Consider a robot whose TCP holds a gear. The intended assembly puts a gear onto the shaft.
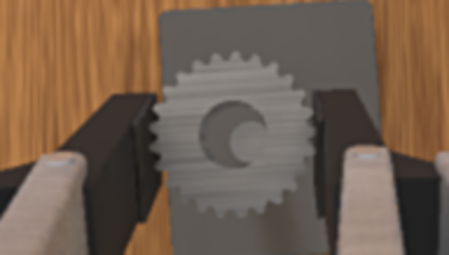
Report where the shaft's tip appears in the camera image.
(251, 142)
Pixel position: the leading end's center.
(238, 137)
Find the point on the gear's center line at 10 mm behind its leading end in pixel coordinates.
(235, 135)
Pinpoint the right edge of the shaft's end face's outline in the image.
(271, 142)
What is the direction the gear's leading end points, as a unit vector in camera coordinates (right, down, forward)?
[-0.06, 0.06, 1.00]
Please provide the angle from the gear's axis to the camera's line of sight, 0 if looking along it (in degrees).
4°
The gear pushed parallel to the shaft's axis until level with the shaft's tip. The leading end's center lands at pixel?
(245, 141)
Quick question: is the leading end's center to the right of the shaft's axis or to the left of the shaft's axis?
left
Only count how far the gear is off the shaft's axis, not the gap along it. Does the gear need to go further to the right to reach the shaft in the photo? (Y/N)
Y
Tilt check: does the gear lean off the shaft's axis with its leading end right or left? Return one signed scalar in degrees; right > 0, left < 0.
0
